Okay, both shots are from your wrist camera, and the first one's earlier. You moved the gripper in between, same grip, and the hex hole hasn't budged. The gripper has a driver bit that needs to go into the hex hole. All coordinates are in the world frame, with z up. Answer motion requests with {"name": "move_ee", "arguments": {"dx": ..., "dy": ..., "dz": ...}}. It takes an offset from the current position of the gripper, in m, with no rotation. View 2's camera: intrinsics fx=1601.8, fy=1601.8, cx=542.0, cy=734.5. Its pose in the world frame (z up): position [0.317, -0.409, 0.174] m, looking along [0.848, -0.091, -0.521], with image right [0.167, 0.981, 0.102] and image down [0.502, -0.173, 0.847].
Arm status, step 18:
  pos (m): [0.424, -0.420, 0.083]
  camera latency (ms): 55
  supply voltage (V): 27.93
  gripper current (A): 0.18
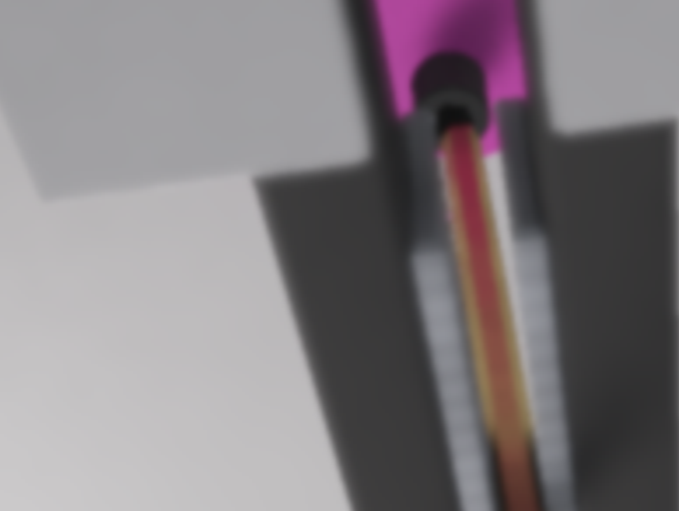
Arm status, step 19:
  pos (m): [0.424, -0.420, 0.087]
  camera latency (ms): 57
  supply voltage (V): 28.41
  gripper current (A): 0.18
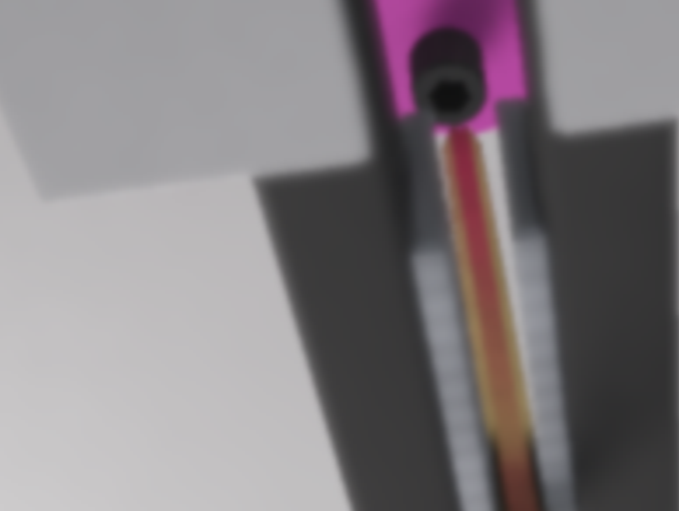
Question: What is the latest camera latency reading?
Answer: 57 ms
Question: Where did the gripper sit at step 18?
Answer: [0.424, -0.420, 0.083]
